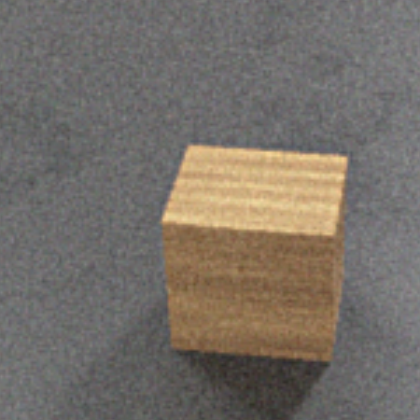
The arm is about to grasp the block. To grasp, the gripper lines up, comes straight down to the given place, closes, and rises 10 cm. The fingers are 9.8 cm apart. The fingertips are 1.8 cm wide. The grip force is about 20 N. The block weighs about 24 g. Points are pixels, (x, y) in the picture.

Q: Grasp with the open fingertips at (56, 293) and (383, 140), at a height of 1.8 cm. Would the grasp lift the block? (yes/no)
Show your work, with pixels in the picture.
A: Way in: clear.
The fingers overlap it by 1.9 cm from their tips.
They meet a corner or a slope.
That's too steep for friction to hold.
Answer: no
